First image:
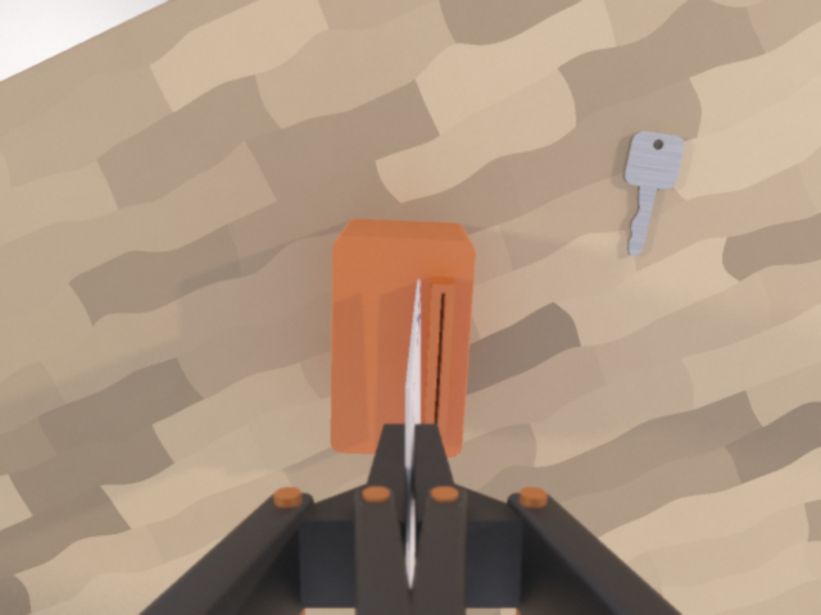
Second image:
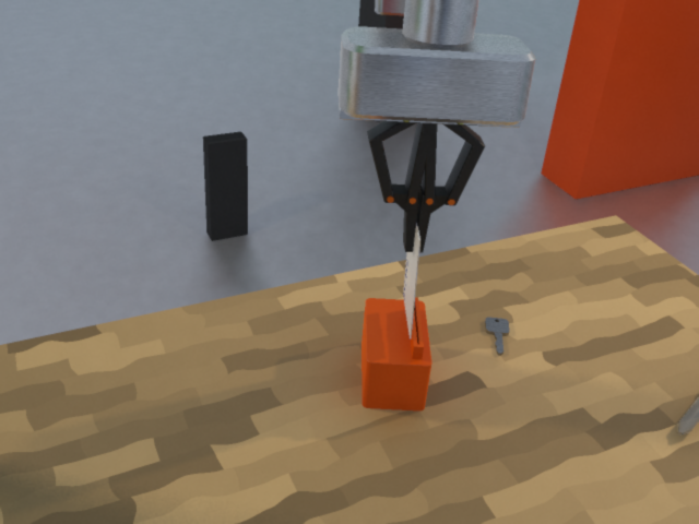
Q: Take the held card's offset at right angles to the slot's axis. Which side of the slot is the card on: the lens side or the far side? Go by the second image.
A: the far side
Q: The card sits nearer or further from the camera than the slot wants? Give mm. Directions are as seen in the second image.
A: Further, 3.7 mm.
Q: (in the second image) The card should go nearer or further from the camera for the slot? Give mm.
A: Nearer, 3.7 mm.
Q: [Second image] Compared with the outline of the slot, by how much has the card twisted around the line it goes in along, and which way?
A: Anticlockwise, 2°.
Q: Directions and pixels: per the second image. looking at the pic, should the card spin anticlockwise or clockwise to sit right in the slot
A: clockwise
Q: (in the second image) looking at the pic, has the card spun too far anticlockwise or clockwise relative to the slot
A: anticlockwise
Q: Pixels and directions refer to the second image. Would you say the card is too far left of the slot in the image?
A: Yes
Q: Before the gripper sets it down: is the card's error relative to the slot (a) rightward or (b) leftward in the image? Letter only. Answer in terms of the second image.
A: b
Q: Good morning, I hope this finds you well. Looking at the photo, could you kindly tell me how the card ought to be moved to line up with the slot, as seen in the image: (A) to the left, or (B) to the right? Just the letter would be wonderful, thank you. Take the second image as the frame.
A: B
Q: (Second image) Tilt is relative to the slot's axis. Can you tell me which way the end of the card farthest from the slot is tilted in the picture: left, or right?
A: Left
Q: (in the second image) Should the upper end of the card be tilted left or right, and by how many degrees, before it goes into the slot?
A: Right, 2 degrees
